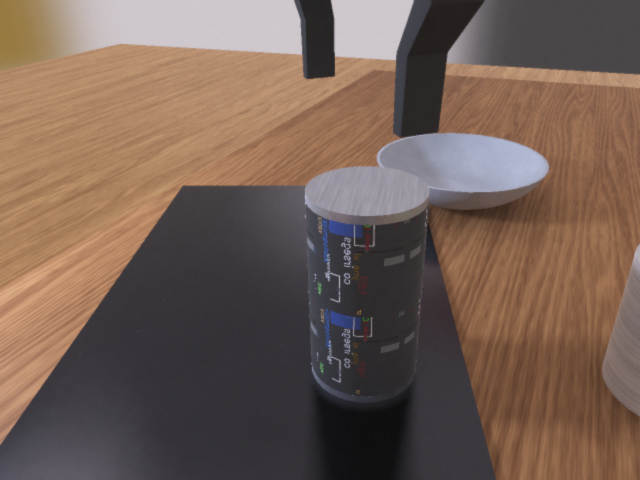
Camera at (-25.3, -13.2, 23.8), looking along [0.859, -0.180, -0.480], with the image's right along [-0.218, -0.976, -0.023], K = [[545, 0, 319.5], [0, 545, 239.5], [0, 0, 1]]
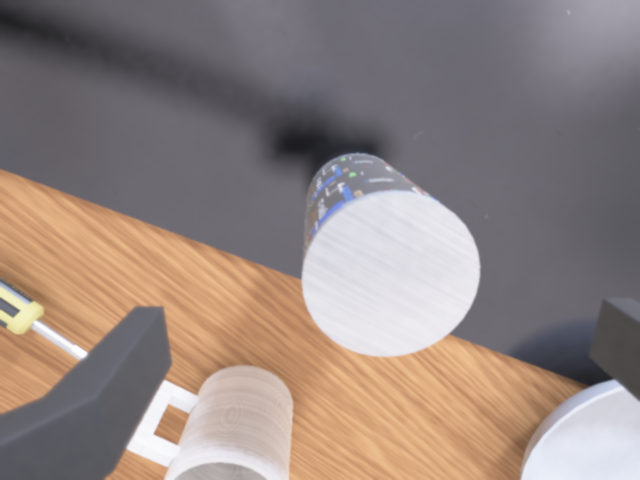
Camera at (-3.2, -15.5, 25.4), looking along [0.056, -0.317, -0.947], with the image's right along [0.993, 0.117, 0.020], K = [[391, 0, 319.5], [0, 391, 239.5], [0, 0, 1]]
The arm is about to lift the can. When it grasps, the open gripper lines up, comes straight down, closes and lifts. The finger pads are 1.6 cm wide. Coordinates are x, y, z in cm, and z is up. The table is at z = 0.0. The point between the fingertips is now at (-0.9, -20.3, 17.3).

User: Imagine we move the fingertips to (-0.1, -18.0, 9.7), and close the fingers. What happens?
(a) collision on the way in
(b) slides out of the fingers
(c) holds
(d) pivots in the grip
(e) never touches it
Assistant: b
